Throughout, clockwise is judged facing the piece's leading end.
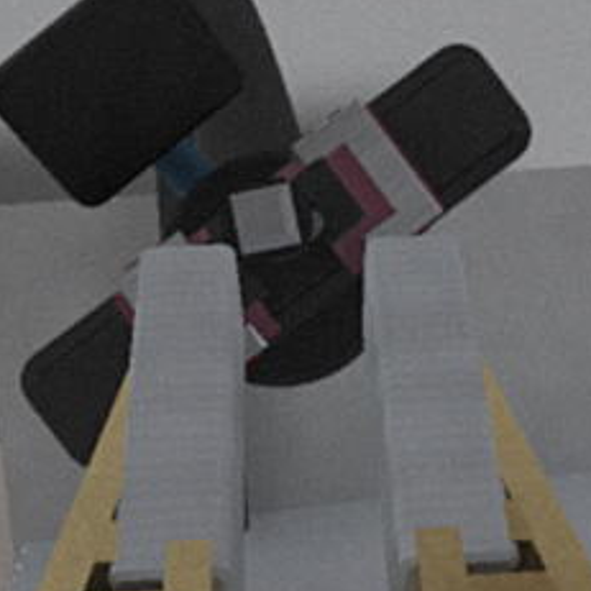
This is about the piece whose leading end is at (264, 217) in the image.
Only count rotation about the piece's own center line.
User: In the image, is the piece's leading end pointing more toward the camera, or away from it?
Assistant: Toward

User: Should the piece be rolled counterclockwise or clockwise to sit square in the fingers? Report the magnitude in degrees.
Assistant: Counterclockwise, 25°
